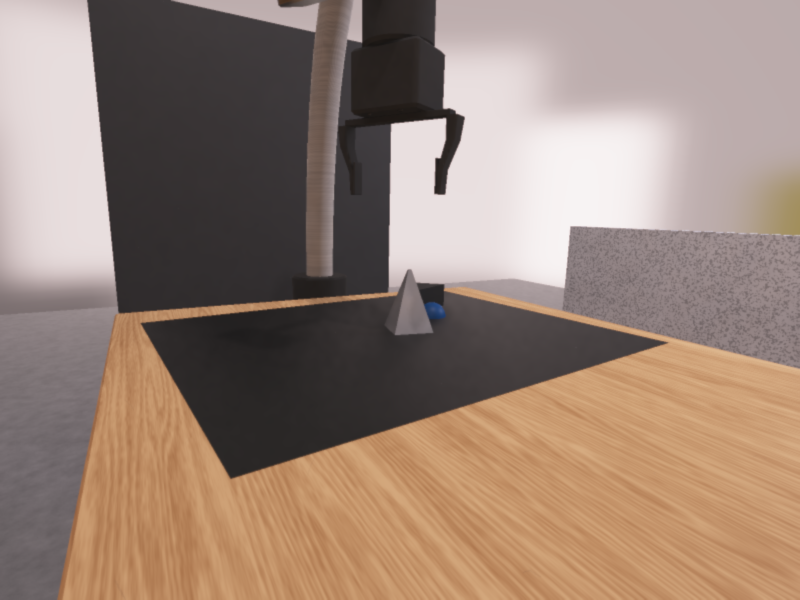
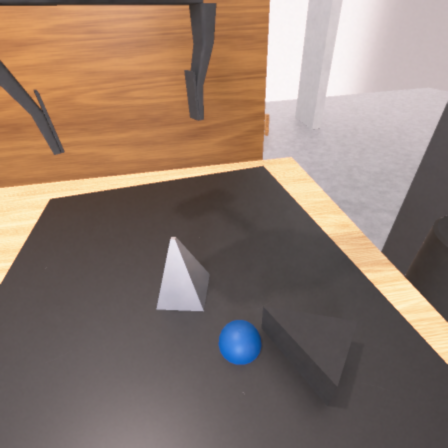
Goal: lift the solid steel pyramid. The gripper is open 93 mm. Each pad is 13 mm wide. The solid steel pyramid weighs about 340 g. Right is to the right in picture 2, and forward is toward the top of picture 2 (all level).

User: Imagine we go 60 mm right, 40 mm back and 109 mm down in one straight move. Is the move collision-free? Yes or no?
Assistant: Yes
